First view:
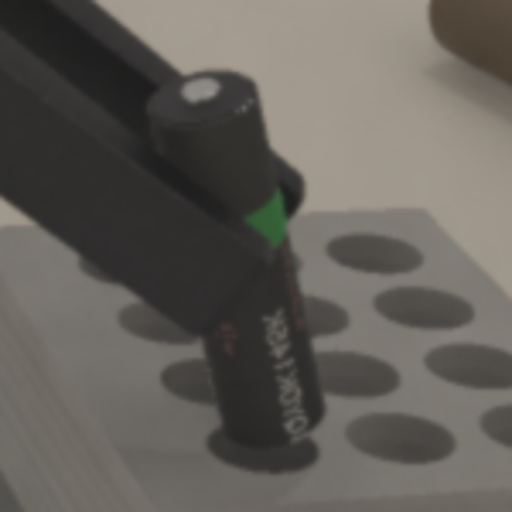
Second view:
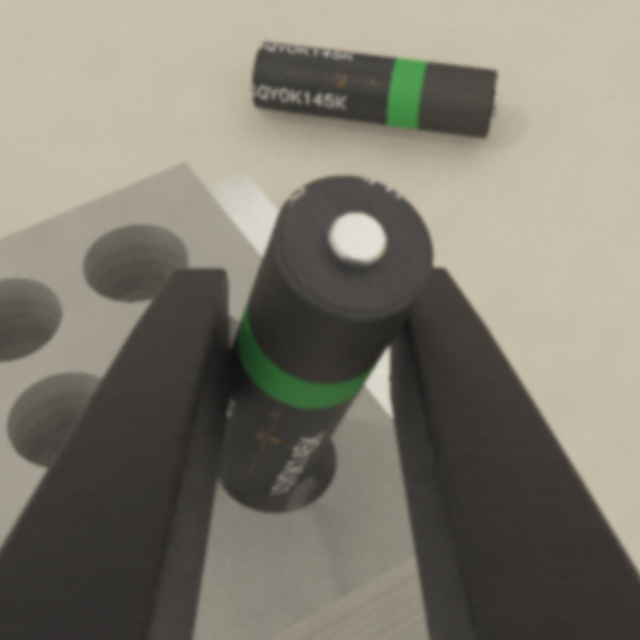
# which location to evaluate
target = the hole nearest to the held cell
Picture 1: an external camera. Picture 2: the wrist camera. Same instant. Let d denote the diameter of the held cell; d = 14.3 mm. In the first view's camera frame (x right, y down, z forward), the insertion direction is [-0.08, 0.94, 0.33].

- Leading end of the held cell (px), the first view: (273, 417)
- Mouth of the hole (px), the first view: (263, 447)
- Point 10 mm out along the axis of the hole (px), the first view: (270, 379)
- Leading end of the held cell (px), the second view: (260, 439)
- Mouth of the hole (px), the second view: (276, 460)
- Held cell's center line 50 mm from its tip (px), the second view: (355, 243)
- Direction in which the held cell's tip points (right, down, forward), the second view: [-0.18, 0.43, 0.89]
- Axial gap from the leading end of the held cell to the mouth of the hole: 3.6 mm
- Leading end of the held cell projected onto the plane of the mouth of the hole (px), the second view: (261, 455)
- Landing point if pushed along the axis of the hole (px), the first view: (270, 442)
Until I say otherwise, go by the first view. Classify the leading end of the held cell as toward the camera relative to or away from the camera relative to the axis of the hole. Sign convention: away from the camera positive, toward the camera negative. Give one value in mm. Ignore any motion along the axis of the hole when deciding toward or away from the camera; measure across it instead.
1.7
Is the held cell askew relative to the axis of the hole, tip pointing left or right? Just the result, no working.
Right
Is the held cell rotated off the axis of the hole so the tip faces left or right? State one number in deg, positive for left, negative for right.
-16
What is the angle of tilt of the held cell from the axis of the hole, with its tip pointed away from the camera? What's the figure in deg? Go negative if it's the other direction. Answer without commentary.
10
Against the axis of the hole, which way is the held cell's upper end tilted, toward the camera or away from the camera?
Toward
